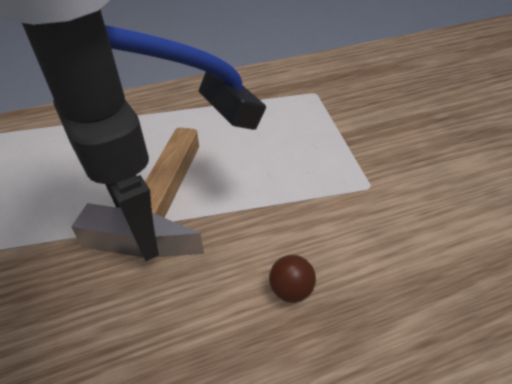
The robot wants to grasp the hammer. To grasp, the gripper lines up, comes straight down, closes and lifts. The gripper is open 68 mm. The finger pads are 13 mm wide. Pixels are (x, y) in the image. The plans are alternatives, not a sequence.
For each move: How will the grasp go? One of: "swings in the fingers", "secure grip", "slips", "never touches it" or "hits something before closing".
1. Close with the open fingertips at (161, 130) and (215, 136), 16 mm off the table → swings in the fingers
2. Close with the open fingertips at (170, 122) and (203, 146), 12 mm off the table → slips
